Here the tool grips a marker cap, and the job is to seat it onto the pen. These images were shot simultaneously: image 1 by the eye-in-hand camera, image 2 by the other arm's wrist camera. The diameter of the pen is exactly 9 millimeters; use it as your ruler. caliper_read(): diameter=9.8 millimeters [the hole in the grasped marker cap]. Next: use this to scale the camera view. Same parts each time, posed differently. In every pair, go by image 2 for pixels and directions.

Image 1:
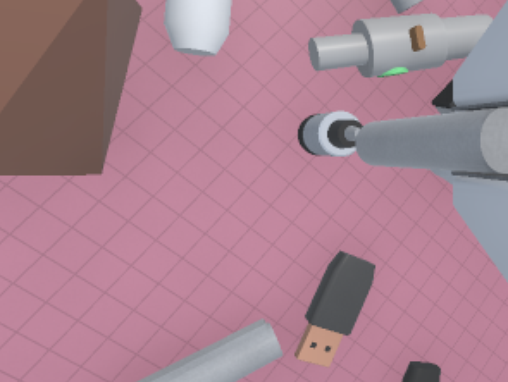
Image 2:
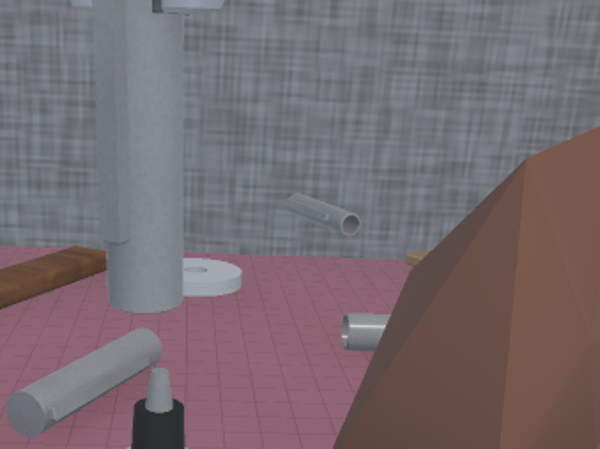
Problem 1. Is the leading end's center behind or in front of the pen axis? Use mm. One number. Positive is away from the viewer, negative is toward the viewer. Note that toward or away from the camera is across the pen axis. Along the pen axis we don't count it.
+2
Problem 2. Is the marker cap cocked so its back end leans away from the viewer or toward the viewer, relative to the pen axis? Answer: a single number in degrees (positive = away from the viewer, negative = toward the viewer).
-2.5
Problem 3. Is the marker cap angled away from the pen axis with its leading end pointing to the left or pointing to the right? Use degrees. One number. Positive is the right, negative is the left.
+1.7
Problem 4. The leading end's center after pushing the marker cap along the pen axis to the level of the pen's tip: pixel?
(144, 366)
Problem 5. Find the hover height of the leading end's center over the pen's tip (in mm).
11 mm

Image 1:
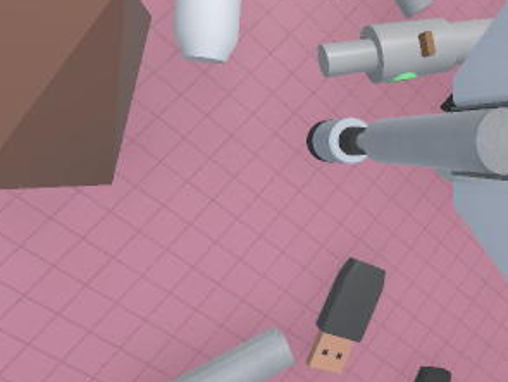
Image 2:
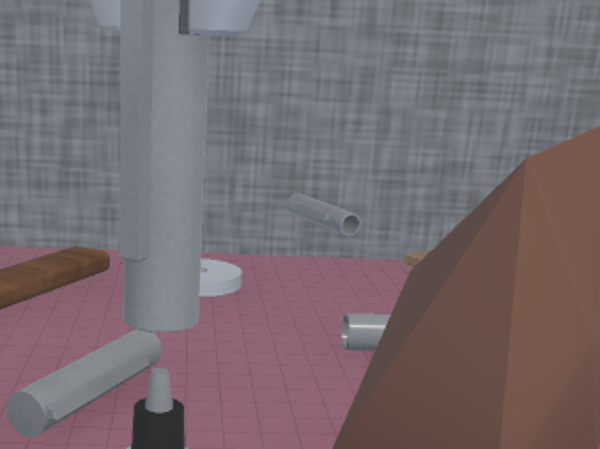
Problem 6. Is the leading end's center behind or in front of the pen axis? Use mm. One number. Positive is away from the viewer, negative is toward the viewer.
0
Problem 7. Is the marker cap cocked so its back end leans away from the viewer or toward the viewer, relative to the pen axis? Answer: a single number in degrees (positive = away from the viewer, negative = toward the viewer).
0.0
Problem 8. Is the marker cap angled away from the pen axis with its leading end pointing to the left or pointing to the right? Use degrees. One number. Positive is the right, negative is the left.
0.0
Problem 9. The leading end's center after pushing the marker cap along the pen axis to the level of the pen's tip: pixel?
(159, 370)
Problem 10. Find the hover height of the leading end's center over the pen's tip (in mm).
8 mm

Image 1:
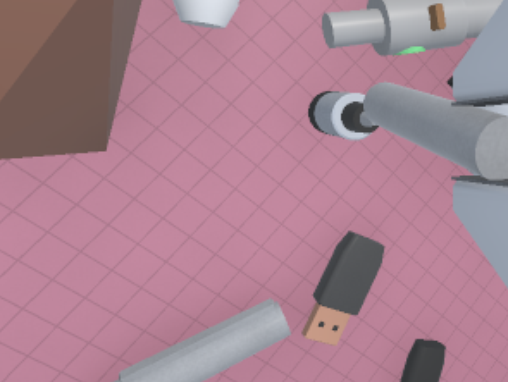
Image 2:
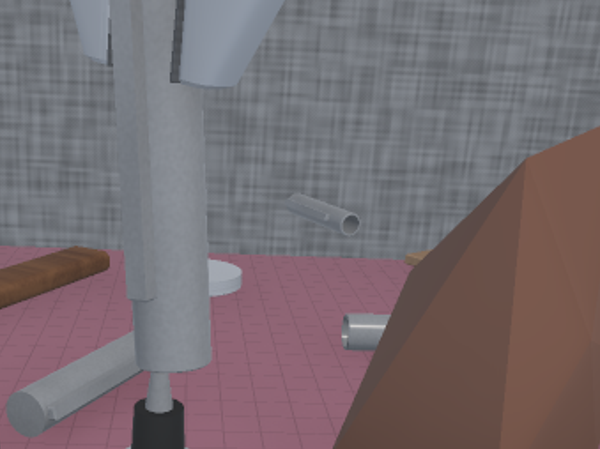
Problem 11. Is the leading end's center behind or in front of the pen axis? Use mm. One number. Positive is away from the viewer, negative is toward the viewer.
-4
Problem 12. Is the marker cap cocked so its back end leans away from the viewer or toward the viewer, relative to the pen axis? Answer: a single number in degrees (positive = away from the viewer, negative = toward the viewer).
+4.8
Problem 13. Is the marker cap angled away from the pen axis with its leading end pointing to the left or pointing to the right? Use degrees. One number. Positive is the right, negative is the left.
+4.1
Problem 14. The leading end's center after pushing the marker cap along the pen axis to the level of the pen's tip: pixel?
(173, 380)
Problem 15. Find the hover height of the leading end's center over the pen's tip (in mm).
3 mm

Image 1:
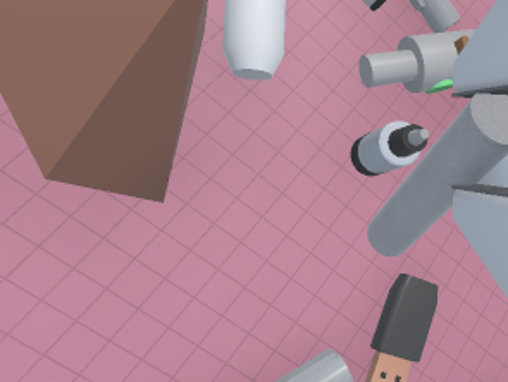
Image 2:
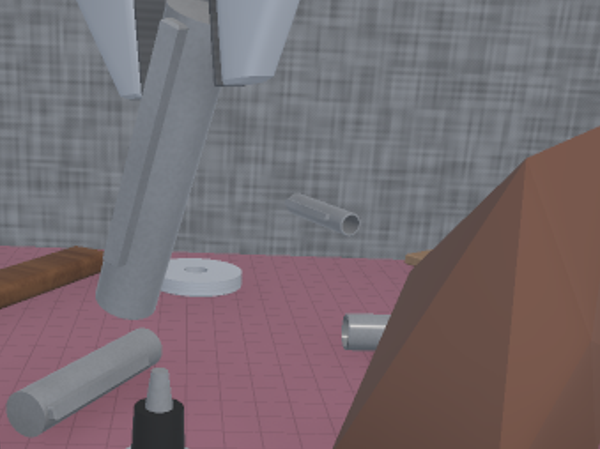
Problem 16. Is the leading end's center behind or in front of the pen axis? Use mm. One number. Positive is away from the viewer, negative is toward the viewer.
+29
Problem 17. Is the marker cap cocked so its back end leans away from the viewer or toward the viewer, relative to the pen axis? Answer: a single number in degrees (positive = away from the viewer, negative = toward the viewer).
-17.1
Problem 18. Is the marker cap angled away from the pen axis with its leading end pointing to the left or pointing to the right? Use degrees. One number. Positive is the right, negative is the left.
-12.4
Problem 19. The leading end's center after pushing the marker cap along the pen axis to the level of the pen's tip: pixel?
(125, 312)
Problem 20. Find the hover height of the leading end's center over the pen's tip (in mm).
2 mm

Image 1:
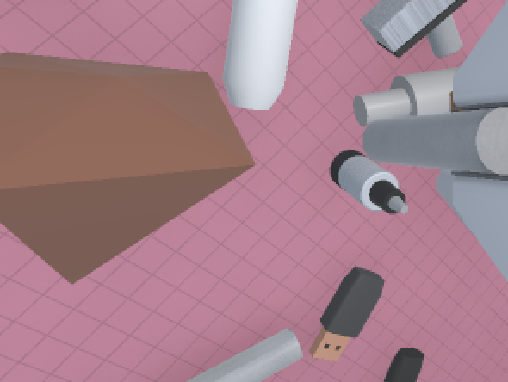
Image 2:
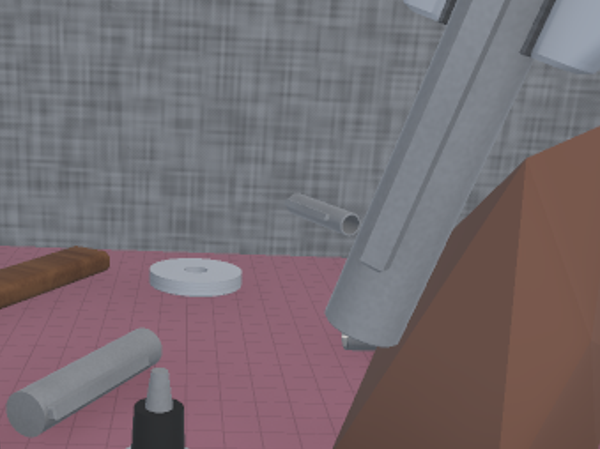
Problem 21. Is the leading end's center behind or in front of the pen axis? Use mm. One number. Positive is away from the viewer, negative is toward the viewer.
-5
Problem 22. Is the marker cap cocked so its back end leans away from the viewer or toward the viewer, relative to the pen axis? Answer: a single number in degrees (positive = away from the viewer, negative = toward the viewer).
-5.8
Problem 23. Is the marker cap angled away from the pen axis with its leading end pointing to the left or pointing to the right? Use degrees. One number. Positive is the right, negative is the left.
-16.1
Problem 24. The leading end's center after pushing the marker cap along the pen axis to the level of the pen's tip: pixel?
(353, 395)
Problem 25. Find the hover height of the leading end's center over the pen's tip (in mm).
11 mm

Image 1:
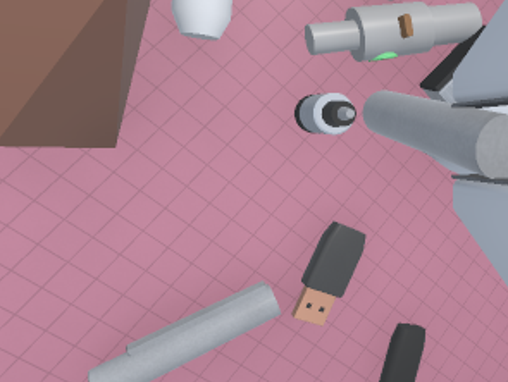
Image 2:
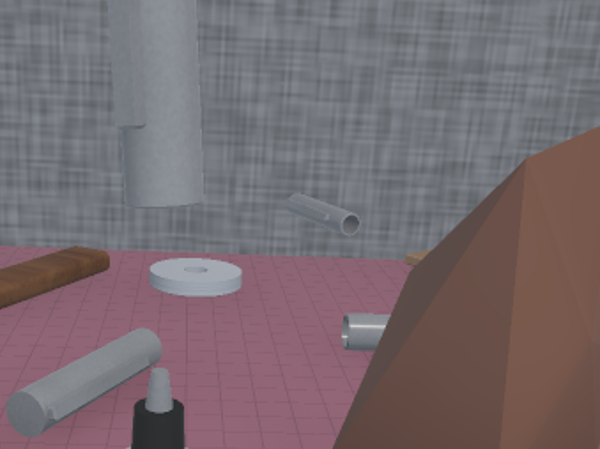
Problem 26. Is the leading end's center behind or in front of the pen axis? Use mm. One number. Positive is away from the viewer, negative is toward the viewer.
0
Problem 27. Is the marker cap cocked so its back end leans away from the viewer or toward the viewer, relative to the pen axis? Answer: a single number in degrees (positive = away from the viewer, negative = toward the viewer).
+5.1
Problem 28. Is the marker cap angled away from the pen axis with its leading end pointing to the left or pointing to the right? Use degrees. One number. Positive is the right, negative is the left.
+4.4
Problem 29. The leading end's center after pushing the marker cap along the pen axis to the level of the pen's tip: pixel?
(161, 371)
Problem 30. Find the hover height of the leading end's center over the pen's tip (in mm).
27 mm
